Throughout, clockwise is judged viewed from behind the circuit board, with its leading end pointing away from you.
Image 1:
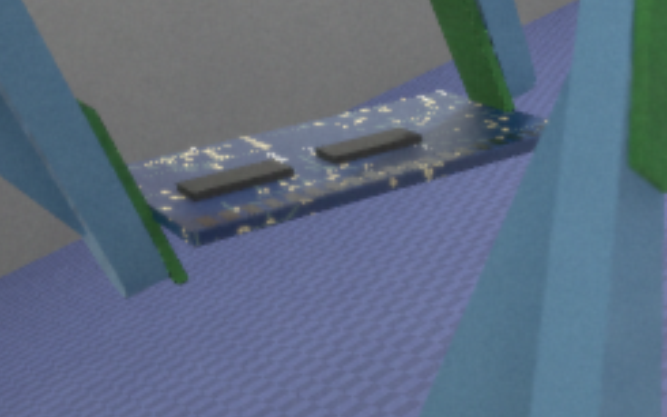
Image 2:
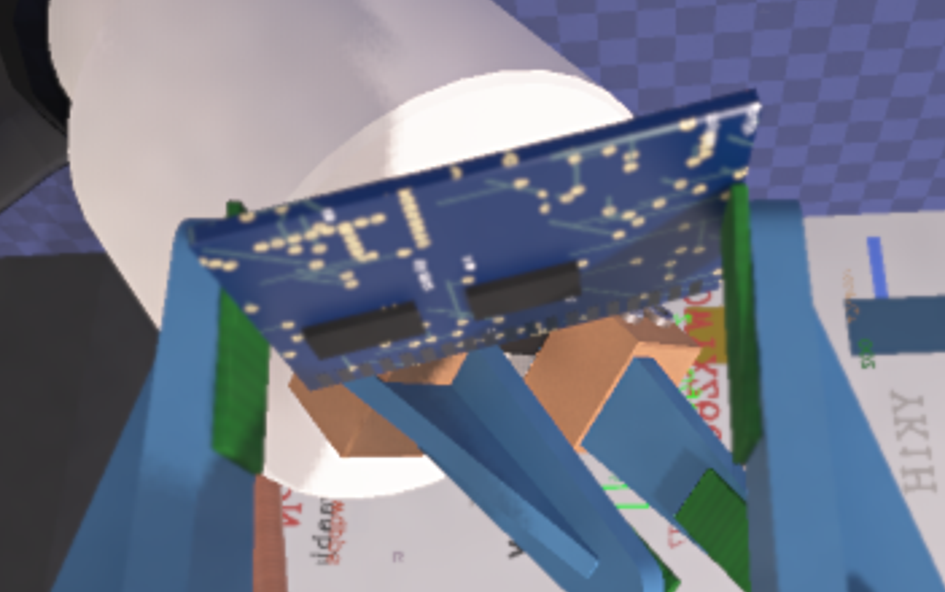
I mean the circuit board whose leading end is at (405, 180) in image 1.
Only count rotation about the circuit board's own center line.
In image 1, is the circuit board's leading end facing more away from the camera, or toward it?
toward
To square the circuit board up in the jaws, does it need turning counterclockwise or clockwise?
clockwise
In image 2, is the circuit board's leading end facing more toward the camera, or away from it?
away
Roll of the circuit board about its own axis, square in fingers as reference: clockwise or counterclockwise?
counterclockwise
